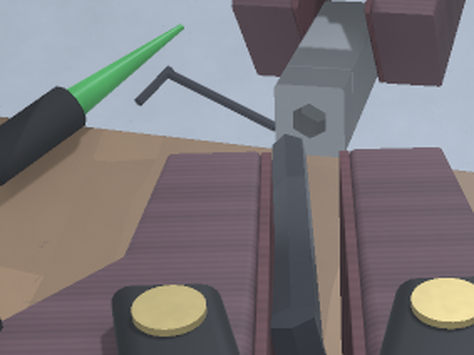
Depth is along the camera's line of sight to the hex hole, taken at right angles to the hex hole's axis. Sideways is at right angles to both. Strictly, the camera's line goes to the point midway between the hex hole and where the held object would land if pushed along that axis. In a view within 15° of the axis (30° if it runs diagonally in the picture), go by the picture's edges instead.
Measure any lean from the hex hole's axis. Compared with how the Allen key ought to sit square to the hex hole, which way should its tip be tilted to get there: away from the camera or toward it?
Toward it

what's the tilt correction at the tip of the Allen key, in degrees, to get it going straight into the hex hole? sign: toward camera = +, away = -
+15°

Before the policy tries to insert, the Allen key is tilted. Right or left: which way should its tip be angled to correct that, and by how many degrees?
Right, 8 degrees

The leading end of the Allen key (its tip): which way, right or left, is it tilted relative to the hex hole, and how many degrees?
Left, 8°

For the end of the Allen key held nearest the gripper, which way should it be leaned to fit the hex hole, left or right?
left

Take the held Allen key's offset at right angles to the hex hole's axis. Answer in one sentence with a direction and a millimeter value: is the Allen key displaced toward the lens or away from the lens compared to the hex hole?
It is displaced 2 mm toward the lens.

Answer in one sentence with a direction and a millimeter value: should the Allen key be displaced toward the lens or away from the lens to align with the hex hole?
It should be displaced 2 mm away from the lens.

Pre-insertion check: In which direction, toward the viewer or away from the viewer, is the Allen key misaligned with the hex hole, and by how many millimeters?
Toward the viewer, 2 mm

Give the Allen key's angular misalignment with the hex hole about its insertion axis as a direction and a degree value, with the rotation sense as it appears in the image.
anticlockwise 13 deg
